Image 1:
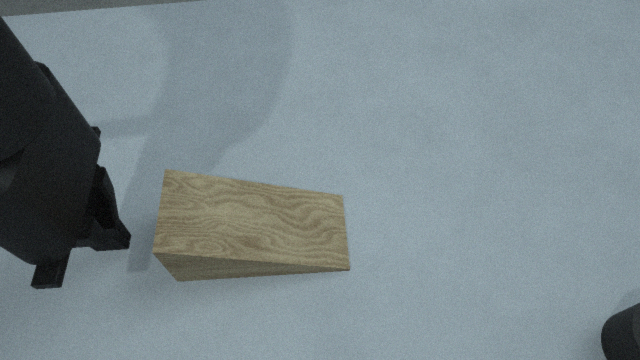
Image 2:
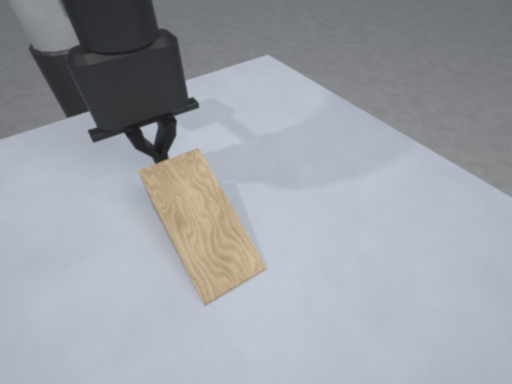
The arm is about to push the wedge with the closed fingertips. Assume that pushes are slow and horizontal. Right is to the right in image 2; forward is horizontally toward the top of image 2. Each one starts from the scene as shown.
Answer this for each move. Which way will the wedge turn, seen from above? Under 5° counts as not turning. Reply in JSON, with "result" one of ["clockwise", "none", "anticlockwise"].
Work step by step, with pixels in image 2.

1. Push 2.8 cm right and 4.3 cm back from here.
Center of mass: (194, 211)
Path: (162, 165) to (183, 198)
The line of the push goes through the center of mass.
That leaves almost no lever to turn it.
Answer: {"result": "none"}

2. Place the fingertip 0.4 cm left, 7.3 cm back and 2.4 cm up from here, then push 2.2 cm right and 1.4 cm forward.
Center of mass: (194, 211)
Path: (129, 207) to (162, 193)
Looking along the push, its line passes 1.8 cm left of the center of mass.
Pushing on the left turns it clockwise.
Answer: {"result": "clockwise"}

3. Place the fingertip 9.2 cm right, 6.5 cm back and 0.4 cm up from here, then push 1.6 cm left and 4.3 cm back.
Center of mass: (194, 211)
Path: (254, 215) to (233, 262)
Looking along the push, its line passes 4.7 cm left of the center of mass.
Pushing on the left turns it clockwise.
Answer: {"result": "clockwise"}
